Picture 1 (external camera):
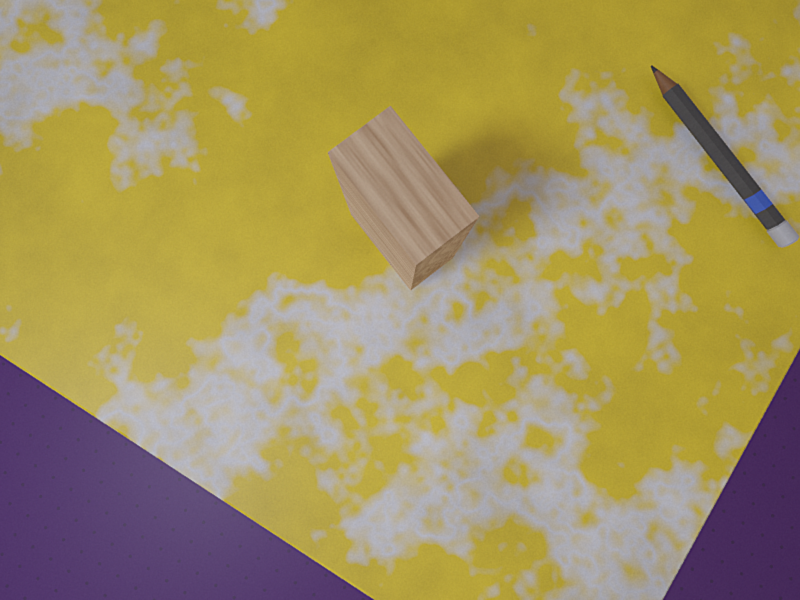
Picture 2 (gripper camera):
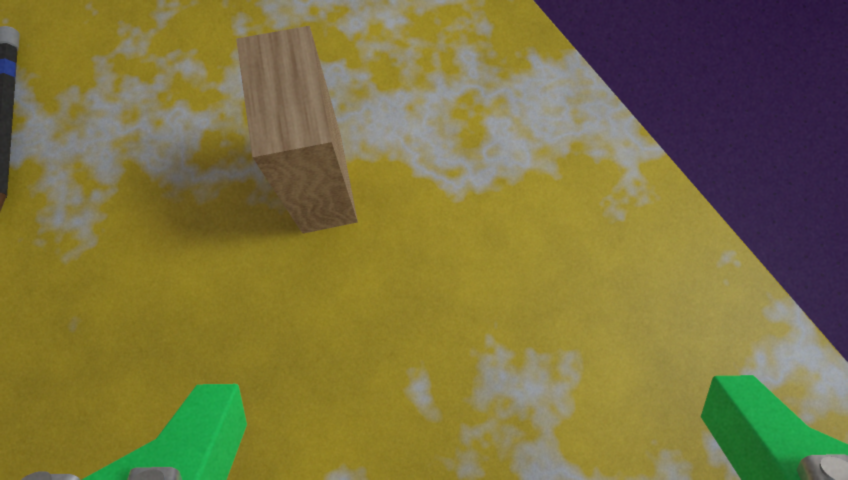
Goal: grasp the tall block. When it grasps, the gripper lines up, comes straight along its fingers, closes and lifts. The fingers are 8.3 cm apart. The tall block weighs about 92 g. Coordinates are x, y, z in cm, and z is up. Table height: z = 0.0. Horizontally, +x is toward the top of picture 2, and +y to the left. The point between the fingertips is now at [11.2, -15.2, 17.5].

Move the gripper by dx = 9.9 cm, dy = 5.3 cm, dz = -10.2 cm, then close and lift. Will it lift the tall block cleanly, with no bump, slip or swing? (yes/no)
yes

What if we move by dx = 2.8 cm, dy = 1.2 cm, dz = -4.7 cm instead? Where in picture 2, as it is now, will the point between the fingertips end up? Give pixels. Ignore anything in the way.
[413, 300]

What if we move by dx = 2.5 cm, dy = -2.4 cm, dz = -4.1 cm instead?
[546, 306]

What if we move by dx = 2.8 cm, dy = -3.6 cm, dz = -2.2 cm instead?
[616, 277]

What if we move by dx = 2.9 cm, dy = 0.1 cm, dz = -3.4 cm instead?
[454, 286]
